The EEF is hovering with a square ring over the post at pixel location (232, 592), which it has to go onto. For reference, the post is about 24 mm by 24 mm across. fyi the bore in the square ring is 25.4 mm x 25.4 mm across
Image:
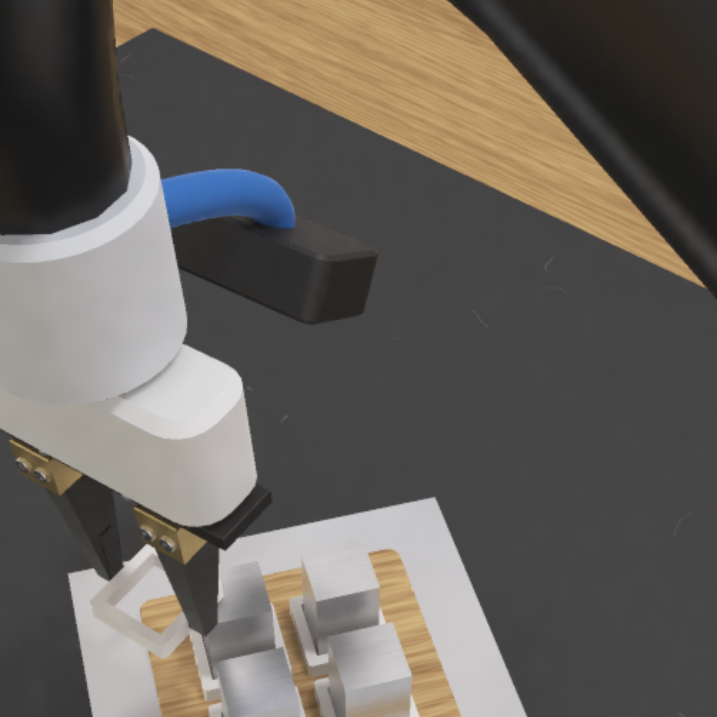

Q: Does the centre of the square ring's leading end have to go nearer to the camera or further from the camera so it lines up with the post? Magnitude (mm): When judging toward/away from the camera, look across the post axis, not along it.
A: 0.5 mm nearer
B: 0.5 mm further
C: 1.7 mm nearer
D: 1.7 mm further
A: D
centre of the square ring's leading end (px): (158, 605)
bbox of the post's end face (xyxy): [193, 561, 272, 625]
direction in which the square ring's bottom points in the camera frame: [-0.03, 0.63, 0.78]
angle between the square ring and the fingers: 2°
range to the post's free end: 48.6 cm
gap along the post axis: 1.7 mm
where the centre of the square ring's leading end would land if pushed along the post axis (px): (159, 608)
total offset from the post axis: 26.7 mm
